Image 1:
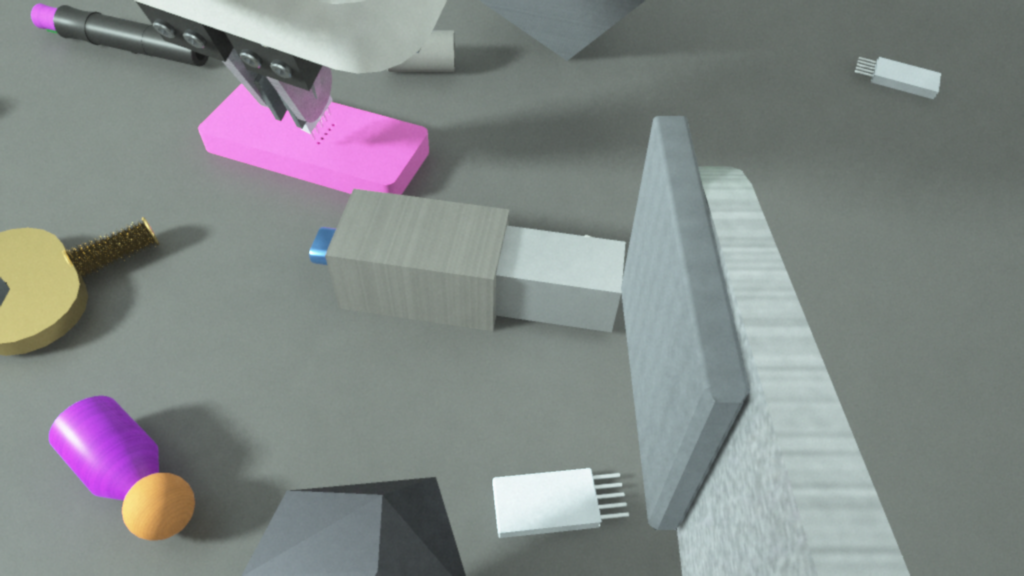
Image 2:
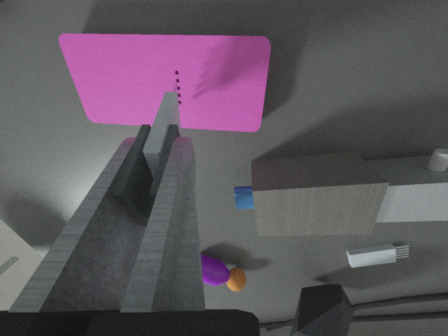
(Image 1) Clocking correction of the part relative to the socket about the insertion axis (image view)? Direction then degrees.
CCW 6 deg
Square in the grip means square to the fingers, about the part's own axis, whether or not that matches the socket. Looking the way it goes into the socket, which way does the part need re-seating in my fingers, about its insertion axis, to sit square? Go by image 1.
Counterclockwise
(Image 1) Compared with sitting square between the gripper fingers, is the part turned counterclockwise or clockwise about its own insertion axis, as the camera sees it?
Clockwise
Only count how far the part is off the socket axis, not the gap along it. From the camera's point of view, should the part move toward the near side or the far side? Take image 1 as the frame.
Toward the far side.
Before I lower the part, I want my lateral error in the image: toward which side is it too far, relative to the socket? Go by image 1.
The left.
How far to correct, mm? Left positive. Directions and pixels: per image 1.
-0.7 mm
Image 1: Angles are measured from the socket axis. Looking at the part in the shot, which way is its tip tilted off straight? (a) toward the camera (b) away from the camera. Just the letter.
b
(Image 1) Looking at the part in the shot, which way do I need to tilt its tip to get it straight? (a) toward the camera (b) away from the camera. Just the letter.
a
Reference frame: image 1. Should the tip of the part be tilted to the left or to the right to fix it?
The tip should be tilted to the left.
